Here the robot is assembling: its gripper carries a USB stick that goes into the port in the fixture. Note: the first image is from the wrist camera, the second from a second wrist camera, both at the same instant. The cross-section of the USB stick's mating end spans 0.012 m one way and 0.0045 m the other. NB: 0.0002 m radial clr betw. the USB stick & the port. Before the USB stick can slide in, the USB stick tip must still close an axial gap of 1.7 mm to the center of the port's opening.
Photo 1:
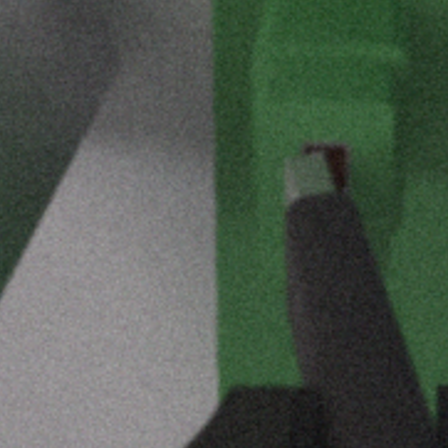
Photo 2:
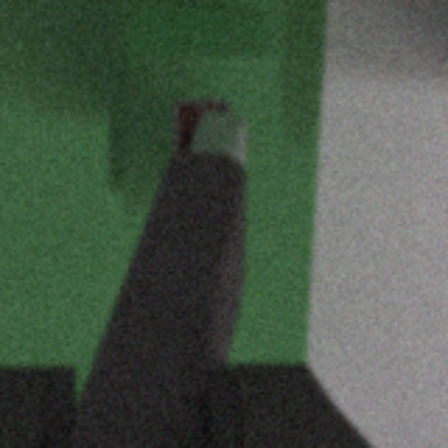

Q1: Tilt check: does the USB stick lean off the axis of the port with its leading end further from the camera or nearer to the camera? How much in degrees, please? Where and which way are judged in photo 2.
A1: 2° further
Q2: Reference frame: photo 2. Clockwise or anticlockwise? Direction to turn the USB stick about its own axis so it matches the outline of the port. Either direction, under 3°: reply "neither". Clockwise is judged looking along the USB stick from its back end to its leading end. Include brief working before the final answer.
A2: Across its leading end, its midline runs from [202, 163] to [245, 167]
Matched to the port, that would run from [202, 162] to [245, 167]
So it's rolled about 1° anticlockwise
Answer: neither
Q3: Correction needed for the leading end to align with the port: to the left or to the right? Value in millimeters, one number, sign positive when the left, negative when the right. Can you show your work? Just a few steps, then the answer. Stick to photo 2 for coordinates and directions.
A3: Leading end at [224, 165], port at [201, 158]
Gap along the axis ≈ 1.7 mm
Pushed straight in, it lands at [223, 157]
Its miss has a component of 22.0 px to the right
Scale that way ≈ 9.61 px/mm
Offset = 22.0 / 9.61 = 2.3 mm
Answer: 2.3
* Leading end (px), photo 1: [304, 201]
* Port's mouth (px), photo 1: [325, 193]
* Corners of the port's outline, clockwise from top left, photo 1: [304, 144], [346, 145], [345, 240], [304, 239]
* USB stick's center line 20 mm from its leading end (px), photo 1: [332, 300]
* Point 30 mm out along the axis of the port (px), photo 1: [311, 350]
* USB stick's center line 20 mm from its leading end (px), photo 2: [192, 273]
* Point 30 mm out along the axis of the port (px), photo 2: [216, 339]
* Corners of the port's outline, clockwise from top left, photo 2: [179, 103], [226, 104], [222, 211], [176, 211]
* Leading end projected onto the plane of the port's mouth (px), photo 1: [305, 194]
